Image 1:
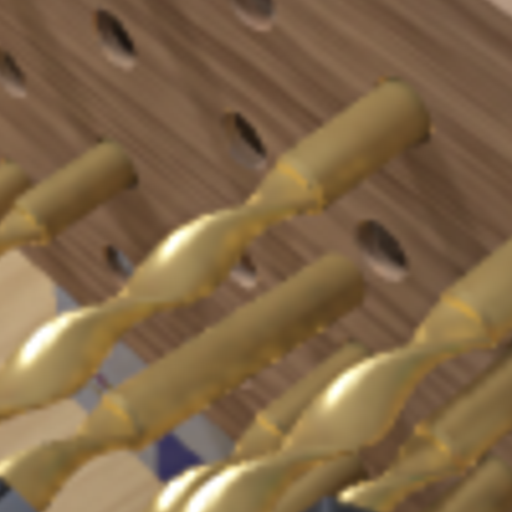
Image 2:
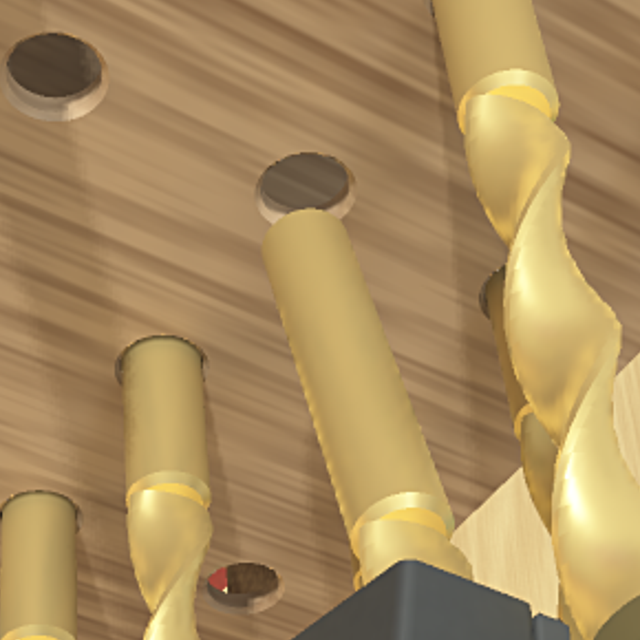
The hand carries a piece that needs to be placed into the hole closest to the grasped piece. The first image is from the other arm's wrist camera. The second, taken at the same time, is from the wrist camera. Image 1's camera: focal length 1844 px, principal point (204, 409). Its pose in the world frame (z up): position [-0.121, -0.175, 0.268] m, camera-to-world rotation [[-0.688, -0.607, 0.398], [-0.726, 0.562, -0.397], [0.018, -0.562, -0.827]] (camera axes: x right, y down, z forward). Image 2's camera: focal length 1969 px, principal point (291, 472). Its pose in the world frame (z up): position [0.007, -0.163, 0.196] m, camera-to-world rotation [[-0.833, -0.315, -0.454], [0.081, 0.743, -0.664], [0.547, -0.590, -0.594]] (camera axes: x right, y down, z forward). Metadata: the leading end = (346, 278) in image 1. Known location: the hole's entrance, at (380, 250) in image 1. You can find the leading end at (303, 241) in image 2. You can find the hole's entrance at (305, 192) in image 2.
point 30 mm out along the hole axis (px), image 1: (157, 421)
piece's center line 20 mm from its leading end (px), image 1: (203, 370)
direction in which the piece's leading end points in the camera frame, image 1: [0.70, -0.47, 0.54]
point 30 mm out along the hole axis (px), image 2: (348, 518)
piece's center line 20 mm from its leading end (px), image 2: (365, 422)
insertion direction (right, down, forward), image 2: [-0.08, -0.74, 0.66]
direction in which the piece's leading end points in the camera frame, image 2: [-0.18, -0.64, 0.75]
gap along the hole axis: 5 mm
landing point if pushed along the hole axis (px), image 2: (297, 198)
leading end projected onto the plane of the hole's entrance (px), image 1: (378, 253)
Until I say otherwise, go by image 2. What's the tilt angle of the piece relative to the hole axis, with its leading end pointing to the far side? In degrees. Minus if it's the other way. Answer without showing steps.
7
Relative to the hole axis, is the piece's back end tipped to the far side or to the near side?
near side
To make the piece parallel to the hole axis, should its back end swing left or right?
left
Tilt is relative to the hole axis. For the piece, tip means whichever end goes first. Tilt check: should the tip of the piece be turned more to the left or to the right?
right
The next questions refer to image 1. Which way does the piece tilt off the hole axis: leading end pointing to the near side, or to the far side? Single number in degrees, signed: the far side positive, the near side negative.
9
